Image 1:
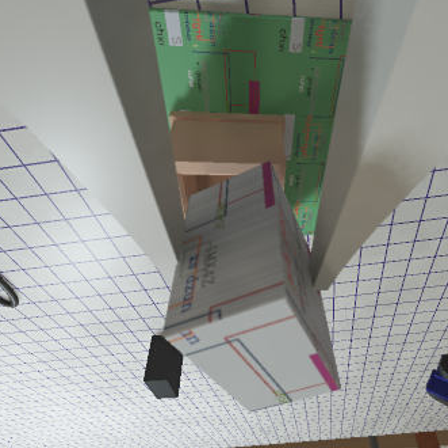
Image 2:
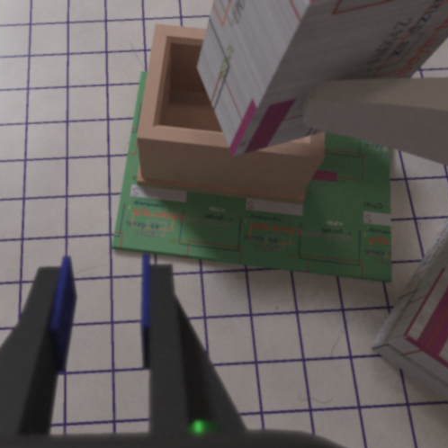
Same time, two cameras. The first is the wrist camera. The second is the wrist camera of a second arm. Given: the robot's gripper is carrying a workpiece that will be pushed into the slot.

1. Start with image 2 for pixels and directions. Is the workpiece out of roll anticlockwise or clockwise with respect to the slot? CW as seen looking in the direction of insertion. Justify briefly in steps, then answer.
Across its leading end, its midline runs from (266, 53) to (303, 136)
Matched to the slot, that would run from (286, 52) to (281, 137)
So it's rolled about 26° anticlockwise
=> Anticlockwise

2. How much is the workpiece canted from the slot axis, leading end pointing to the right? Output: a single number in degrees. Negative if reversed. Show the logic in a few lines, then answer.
Leading end at (284, 93)
30 mm back along its center line: (312, 43)
If it were straight, that would be at (303, 41)
The difference has a component of 9.3 px to the right
At about 3.1 px/mm, that's 9.3 / 3.1 = 3.0 mm
Its tail end leans asin(3.0 / 30) = 6° that way, so its leading end points to the left
=> -6

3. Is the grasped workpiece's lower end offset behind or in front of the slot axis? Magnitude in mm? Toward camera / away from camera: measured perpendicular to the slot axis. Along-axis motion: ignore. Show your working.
Image 2: leading end at (284, 93), slot at (235, 87)
Image 1: leading end at (257, 228), slot at (228, 225)
Let g be the gap along the axis, d the offset away from image 2's camera, and s the offset to the right in image 2
s ≈ 19.5 mm
In image 2 it looks 1.1 mm out along the axis: 0.57 g + 0.82 d - 0.06 s = 1.1
In image 1 it looks 0.1 mm out along the axis: 0.66 g - 0.06 d - 0.75 s = 0.1
Solving: g = 21.2 mm, d = -12.0 mm
=> In front, 12.0 mm

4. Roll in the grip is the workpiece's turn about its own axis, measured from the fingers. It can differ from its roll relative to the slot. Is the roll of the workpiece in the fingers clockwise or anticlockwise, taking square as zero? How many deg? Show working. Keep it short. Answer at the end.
Across its leading end, its midline runs from (266, 53) to (303, 136)
Square in the fingers, that would run from (286, 52) to (281, 137)
So it's rolled about 26° anticlockwise
=> Anticlockwise, 26°

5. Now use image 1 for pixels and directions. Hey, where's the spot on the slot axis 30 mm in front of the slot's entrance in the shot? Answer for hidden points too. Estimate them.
(226, 265)

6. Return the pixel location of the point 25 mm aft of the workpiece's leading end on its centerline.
(258, 262)

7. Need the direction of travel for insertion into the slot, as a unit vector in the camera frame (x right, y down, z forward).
[-0.05, -0.79, 0.61]

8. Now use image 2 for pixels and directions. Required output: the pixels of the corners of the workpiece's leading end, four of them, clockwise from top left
(198, 69), (330, 38), (369, 118), (233, 155)

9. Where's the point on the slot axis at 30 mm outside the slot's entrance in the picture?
(245, 41)

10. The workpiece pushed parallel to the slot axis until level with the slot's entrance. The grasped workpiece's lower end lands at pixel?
(273, 122)

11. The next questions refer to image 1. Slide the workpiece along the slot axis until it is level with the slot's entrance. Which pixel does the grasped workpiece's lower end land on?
(256, 201)
